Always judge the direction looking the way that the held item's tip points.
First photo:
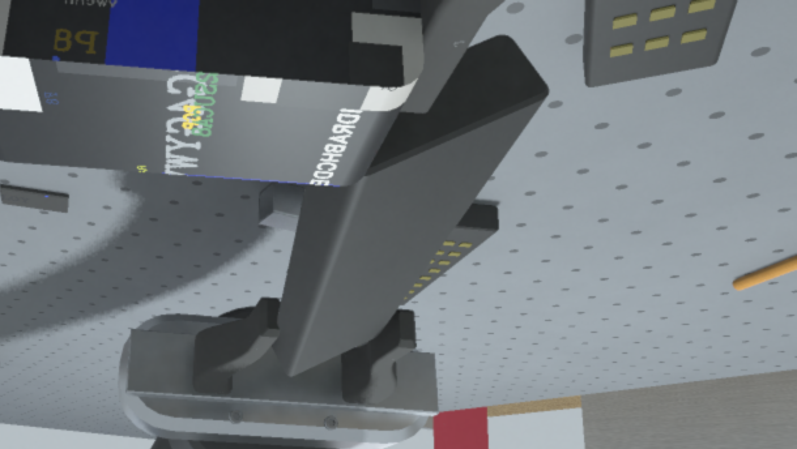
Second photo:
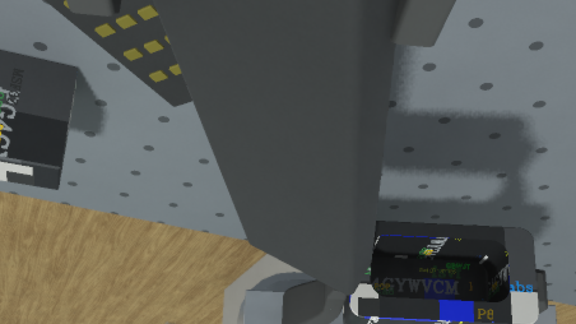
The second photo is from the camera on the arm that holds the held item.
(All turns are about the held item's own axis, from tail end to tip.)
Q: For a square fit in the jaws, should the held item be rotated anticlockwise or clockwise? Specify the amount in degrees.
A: 27.3 degrees anticlockwise
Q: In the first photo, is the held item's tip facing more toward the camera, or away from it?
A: toward
